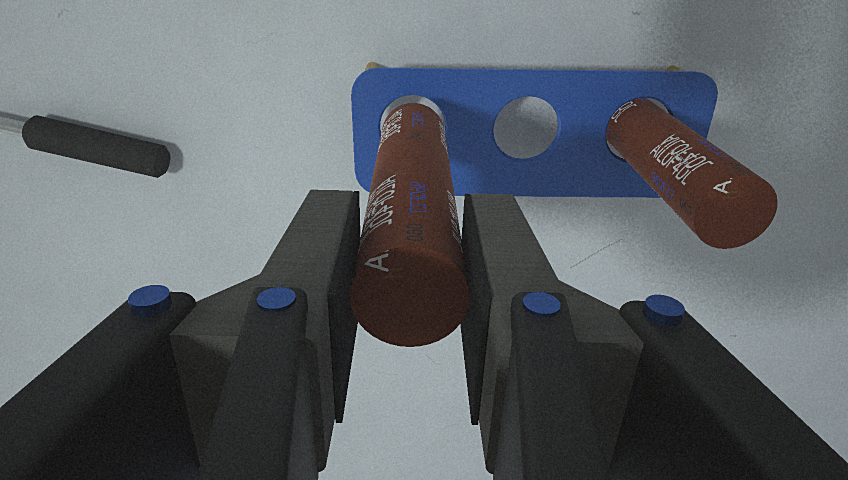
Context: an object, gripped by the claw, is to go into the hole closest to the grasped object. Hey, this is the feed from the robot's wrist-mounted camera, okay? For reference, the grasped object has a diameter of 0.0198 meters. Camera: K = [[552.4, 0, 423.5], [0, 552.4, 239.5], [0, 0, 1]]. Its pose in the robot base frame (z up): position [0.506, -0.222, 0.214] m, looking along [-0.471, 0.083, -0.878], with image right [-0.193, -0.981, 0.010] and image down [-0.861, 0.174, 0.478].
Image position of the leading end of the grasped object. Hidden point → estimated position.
[413, 134]
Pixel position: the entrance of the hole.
[412, 128]
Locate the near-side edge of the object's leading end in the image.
[414, 102]
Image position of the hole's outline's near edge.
[413, 95]
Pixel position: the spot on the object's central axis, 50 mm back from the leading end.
[411, 196]
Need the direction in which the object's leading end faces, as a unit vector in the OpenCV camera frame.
[-0.01, -0.46, 0.89]
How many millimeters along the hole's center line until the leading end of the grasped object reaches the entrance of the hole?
17.6 mm
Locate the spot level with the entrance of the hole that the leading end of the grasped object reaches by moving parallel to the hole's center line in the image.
[413, 118]
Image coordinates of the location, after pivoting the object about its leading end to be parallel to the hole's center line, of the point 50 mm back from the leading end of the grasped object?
[411, 199]
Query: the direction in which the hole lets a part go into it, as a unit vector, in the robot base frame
[0.00, 0.00, -1.00]
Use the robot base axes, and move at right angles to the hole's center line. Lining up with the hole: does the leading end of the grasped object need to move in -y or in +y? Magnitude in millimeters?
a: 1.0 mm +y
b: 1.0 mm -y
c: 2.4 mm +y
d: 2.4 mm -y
a
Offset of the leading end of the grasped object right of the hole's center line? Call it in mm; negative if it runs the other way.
0.2
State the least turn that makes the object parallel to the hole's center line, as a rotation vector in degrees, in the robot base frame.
[0, -1, 0]
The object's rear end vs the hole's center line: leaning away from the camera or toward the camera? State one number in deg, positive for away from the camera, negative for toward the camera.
-1
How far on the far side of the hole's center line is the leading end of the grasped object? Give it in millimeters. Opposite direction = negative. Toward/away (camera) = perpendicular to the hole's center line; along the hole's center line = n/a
-3.6
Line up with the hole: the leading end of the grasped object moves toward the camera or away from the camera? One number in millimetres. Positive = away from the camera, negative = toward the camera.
3.6
